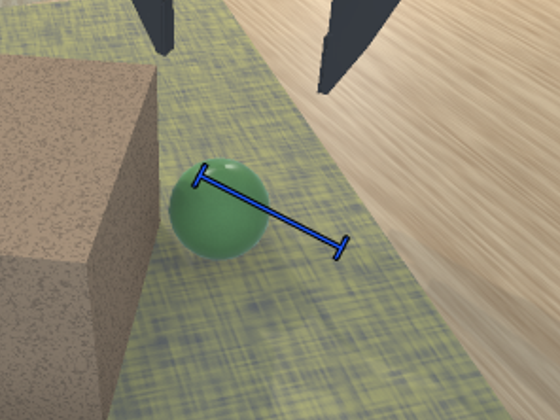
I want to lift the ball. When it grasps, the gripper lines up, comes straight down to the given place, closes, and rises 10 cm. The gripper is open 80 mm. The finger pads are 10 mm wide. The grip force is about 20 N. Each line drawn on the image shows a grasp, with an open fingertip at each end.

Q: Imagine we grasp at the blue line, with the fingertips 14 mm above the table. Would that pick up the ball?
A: No.
